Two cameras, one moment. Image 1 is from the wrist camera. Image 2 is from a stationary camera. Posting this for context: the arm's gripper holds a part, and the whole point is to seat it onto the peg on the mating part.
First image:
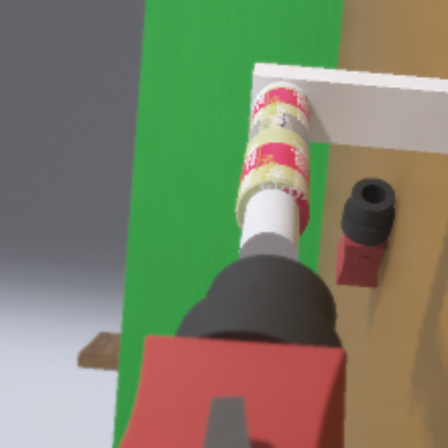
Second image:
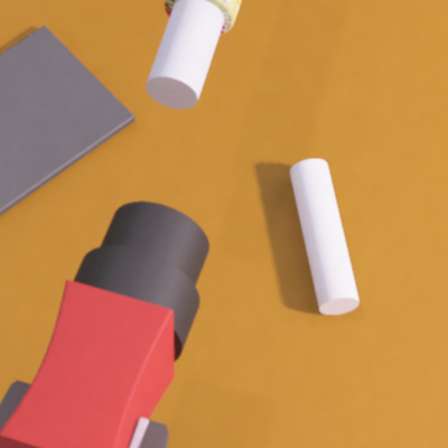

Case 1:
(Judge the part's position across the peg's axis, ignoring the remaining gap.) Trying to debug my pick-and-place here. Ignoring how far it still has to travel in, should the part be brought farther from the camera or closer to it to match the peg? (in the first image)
Farther
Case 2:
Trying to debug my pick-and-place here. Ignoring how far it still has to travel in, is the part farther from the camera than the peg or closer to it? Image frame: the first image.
Closer
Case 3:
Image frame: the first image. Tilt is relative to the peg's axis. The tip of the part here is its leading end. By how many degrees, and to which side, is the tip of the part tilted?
5° to the right
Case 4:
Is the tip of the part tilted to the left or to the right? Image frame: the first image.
The tip is tilted to the right.
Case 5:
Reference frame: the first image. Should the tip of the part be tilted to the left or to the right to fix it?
The tip should be tilted to the left.
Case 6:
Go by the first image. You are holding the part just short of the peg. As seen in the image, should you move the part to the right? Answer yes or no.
No
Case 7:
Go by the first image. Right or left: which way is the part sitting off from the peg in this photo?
right
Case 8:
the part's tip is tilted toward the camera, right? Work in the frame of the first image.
yes
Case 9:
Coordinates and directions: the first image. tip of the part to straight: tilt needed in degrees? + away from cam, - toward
+3°
